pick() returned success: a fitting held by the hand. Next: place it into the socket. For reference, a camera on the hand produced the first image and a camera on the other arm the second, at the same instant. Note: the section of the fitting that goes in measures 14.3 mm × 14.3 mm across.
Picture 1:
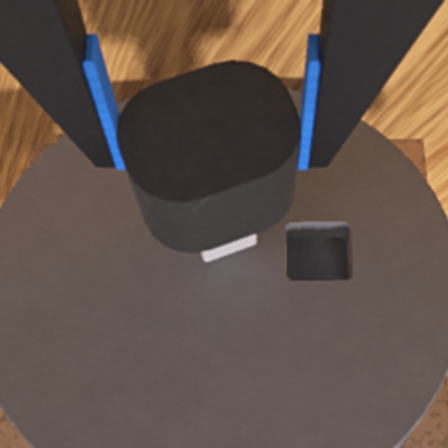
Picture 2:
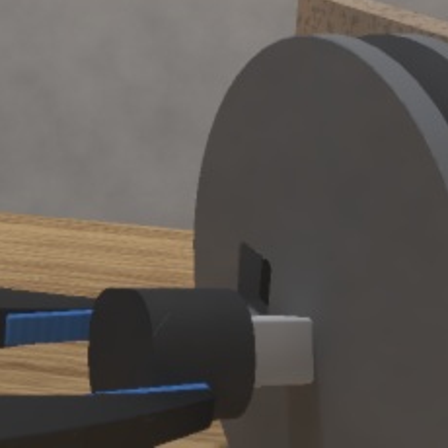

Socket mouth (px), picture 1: (318, 251)
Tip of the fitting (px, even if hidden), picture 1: (221, 230)
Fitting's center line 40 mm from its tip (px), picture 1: (210, 142)
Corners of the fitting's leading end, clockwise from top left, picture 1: (187, 216), (236, 199), (255, 244), (205, 262)
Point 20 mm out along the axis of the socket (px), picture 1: (324, 206)
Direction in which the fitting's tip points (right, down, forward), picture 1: [0.01, 0.26, 0.97]
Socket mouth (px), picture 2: (252, 283)
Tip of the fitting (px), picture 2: (297, 348)
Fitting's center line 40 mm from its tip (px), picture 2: (139, 353)
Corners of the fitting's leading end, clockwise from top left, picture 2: (281, 317), (312, 319), (313, 382), (282, 377)
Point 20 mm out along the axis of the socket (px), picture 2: (180, 291)
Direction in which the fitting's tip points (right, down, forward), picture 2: [0.90, 0.11, 0.43]
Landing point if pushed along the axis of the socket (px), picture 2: (300, 348)
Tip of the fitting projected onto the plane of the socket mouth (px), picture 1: (221, 232)
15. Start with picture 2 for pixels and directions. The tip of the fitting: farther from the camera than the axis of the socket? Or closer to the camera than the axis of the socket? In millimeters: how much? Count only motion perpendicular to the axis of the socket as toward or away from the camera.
Closer, 19.5 mm
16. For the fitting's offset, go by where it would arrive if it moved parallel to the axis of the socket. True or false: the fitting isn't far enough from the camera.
True
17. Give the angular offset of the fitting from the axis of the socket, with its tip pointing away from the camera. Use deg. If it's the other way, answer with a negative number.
2.3
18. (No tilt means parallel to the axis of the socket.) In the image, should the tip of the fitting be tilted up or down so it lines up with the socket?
up
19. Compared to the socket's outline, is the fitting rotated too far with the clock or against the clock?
against
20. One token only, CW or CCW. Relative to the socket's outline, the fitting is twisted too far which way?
CCW
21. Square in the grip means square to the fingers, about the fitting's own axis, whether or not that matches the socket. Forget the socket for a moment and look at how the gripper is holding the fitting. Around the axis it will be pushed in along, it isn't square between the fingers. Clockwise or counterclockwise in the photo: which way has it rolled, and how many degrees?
counterclockwise, 21.2 degrees
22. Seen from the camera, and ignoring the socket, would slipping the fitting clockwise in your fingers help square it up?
Yes
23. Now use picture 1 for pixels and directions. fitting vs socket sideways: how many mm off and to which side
24.8 mm, left
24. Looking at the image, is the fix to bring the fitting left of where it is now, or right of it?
The fix is to bring it right.
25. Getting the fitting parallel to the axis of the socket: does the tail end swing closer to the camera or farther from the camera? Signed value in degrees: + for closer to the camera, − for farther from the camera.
-5.8
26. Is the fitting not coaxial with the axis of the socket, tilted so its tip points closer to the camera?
No
